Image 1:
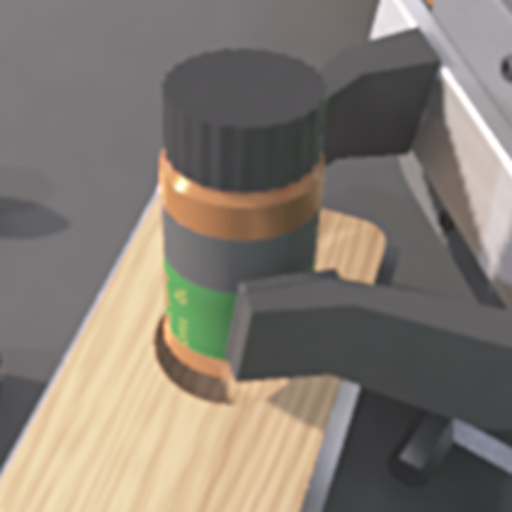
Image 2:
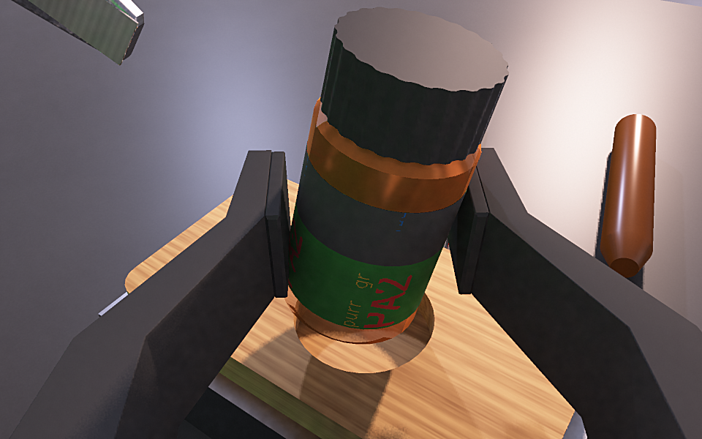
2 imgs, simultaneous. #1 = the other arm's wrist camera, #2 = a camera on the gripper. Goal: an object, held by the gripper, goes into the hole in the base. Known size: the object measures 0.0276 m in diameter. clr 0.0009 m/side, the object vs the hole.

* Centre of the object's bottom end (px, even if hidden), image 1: (237, 336)
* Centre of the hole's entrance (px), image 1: (226, 343)
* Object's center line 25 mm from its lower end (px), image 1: (240, 232)
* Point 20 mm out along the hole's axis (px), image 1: (235, 279)
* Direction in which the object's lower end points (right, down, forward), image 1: [0.00, 0.76, 0.65]
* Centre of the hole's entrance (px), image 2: (364, 314)
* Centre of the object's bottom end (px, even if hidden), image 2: (348, 295)
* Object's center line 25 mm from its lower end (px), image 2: (376, 199)
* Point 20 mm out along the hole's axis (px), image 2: (366, 243)
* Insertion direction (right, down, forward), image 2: [-0.01, 0.76, 0.65]
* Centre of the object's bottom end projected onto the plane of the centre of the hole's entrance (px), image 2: (348, 316)
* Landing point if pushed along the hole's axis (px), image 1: (234, 355)

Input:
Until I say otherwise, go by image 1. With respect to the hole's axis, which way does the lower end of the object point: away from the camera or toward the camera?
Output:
Toward

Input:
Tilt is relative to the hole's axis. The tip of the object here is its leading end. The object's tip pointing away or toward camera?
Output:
toward

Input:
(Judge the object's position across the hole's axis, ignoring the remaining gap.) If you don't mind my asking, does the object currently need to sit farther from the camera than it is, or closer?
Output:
farther

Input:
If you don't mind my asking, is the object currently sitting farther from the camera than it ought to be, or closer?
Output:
closer

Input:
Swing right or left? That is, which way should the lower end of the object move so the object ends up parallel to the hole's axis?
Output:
Left

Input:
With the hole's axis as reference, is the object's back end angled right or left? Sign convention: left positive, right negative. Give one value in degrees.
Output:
4.7

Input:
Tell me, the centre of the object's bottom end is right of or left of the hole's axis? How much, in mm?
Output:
1.9 mm right

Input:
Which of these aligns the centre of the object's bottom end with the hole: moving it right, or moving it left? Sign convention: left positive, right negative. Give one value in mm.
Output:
1.9
